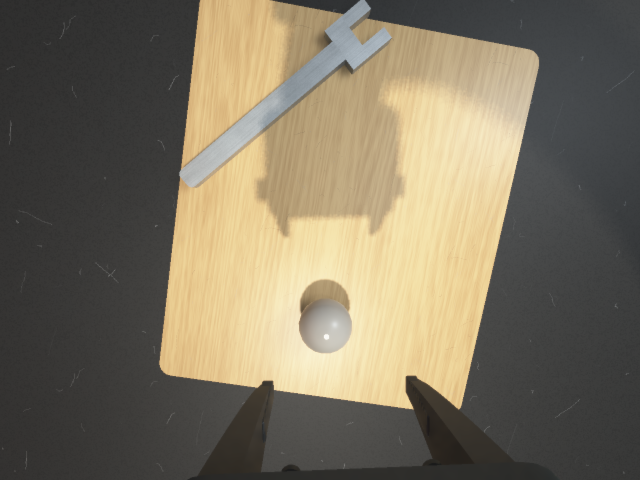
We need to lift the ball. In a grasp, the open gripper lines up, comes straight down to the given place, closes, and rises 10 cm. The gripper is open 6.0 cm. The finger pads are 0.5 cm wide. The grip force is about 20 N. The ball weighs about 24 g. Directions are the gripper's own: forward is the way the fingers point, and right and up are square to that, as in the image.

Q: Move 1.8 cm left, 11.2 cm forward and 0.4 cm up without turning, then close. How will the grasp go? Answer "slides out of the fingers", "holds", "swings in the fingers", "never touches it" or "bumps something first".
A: bumps something first

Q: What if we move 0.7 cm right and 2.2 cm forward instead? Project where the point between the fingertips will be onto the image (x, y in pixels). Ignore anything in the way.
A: (349, 361)

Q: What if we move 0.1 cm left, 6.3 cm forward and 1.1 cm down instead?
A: (330, 346)

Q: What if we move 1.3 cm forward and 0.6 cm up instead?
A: (337, 359)

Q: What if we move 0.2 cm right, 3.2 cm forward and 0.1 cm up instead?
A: (337, 350)

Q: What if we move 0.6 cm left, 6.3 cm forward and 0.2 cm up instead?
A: (323, 327)

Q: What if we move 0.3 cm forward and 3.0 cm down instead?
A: (340, 441)

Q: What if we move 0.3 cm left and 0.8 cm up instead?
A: (332, 369)

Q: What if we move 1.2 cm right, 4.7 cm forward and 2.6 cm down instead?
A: (353, 380)
